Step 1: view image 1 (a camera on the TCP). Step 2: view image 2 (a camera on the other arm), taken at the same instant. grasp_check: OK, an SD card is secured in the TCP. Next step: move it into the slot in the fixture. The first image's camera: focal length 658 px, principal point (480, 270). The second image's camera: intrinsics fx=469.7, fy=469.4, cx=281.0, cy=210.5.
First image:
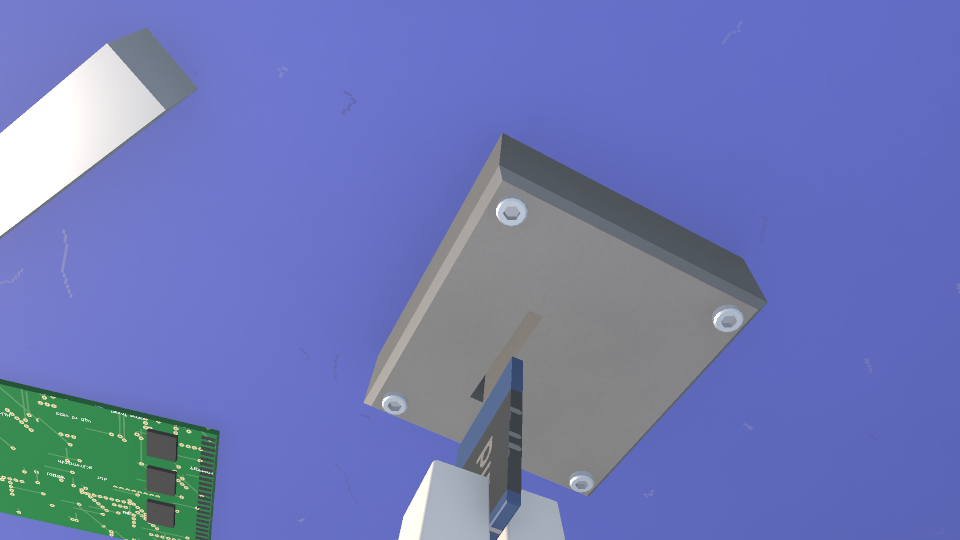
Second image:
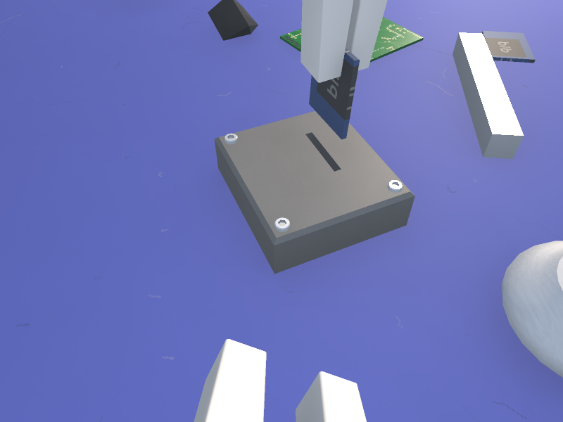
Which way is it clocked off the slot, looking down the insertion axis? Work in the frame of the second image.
Counterclockwise

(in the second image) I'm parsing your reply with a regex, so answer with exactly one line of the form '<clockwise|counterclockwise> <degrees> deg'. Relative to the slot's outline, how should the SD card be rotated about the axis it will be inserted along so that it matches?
clockwise 3 deg

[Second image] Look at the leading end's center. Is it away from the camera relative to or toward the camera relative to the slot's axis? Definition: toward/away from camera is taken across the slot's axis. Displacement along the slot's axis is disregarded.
away

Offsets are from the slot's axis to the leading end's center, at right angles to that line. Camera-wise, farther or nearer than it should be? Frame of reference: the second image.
Farther

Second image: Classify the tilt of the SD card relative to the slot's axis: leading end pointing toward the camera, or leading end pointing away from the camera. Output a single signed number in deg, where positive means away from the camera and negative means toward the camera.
1

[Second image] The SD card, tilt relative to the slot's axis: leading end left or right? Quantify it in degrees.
left, 2 degrees

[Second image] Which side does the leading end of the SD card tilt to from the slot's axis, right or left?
left
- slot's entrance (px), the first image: (505, 358)
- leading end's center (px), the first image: (489, 405)
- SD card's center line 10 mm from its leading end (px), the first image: (485, 444)
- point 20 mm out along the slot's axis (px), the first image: (501, 431)
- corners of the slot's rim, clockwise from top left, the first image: (529, 310), (543, 316), (483, 402), (469, 397)
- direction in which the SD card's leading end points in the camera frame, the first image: [0.07, -0.48, 0.88]
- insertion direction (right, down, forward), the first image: [0.06, -0.51, 0.86]
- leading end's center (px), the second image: (326, 120)
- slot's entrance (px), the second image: (322, 151)
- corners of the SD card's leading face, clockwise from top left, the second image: (308, 104), (313, 103), (346, 138), (341, 140)
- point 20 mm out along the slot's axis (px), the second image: (326, 108)
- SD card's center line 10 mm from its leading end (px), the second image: (329, 98)
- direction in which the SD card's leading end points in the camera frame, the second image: [-0.03, 0.66, 0.75]
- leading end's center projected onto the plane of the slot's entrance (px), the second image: (324, 147)
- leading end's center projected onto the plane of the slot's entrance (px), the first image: (492, 361)

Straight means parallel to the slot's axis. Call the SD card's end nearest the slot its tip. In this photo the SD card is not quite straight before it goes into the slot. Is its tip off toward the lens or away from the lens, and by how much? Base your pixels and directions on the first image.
Away from the lens, 2°

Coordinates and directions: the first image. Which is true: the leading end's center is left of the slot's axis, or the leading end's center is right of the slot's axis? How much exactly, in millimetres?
left, 2 mm
